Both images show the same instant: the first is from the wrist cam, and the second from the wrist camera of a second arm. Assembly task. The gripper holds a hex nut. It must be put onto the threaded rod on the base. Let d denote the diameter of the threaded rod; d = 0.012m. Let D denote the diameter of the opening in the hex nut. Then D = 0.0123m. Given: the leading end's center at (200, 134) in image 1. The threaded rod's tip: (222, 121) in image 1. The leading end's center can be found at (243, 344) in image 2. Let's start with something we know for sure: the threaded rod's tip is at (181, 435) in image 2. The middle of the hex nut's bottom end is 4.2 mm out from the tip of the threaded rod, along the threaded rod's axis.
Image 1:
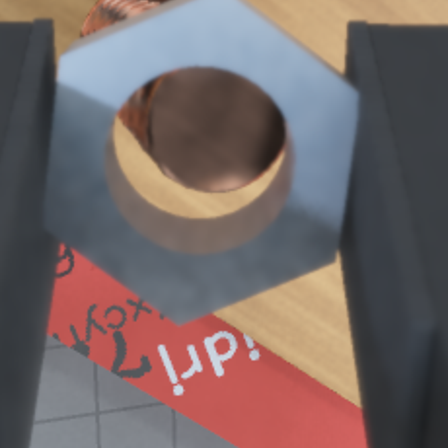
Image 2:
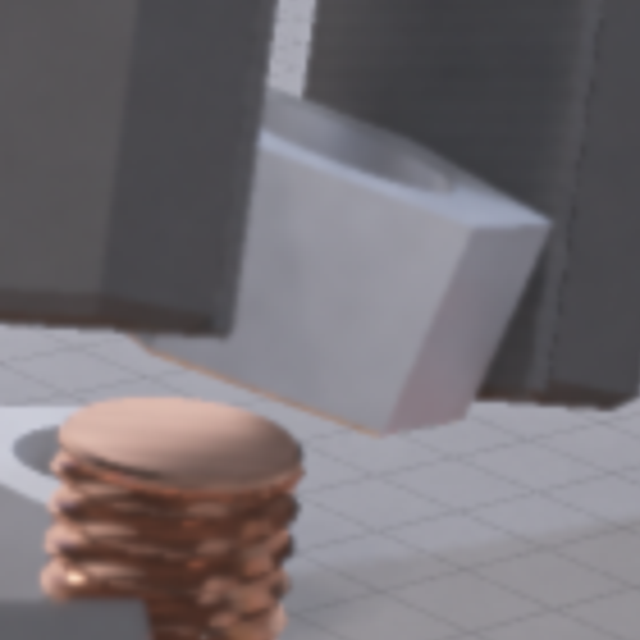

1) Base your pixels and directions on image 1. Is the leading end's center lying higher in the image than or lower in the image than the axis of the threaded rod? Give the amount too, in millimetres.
higher, 0.5 mm
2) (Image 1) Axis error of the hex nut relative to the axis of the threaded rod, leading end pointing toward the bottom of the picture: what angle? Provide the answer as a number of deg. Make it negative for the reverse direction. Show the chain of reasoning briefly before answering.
Leading end at (200, 134)
10 mm back along its center line: (200, 160)
If it were straight, that would be at (241, 177)
The difference has a component of 18.3 px toward the top of the picture
At about 14.73 px/mm, that's 18.3 / 14.73 = 1.2 mm
Its tail end leans asin(1.2 / 10) = 7° that way, so its leading end points toward the bottom of the picture
Final answer: 7
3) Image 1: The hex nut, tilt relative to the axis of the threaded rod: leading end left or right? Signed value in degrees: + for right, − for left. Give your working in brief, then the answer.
Leading end at (200, 134)
10 mm back along its center line: (200, 160)
If it were straight, that would be at (241, 177)
The difference has a component of 39.8 px left
At about 14.94 px/mm, that's 39.8 / 14.94 = 2.7 mm
Its tail end leans asin(2.7 / 10) = 16° that way, so its leading end points right
Final answer: 16
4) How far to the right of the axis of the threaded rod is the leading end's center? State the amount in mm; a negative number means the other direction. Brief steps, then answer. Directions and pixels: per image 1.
Leading end at (200, 134), threaded rod at (222, 121)
Gap along the axis ≈ 4.2 mm
Pushed straight on, it lands at (185, 118)
Its miss has a component of 37.3 px left
Scale that way ≈ 12.96 px/mm
Offset = 37.3 / 12.96 = 2.9 mm
Final answer: -2.9
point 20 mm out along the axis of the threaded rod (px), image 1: (314, 209)
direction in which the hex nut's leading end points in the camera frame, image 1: [-0.01, -0.16, 0.99]
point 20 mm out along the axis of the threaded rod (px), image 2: (229, 9)
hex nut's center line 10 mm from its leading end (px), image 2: (328, 143)
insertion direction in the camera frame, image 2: [-0.06, 0.89, 0.44]
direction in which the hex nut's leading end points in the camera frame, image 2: [-0.35, 0.87, 0.36]
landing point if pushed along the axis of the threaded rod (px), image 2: (233, 429)
